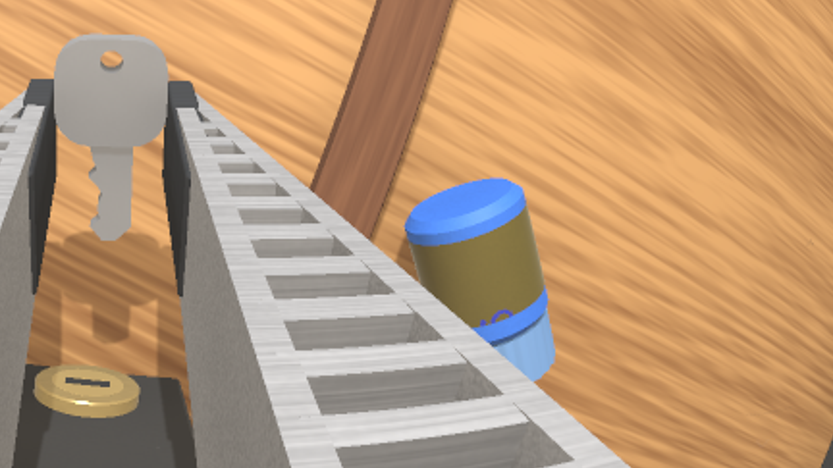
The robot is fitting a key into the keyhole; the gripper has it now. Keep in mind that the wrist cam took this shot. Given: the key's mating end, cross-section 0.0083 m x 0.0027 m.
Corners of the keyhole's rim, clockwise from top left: (65, 377), (110, 381), (110, 387), (65, 383)
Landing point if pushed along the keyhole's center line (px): (92, 381)
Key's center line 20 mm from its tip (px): (110, 141)
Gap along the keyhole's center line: 30 mm
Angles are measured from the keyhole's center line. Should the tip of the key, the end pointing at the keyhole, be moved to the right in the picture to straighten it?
No
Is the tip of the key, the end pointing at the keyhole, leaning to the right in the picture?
Yes
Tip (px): (108, 237)
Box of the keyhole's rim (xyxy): [65, 377, 110, 387]
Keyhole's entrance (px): (87, 382)
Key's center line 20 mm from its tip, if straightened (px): (119, 133)
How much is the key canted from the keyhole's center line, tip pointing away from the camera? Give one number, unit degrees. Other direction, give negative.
19
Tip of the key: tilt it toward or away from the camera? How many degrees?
Toward, 19°
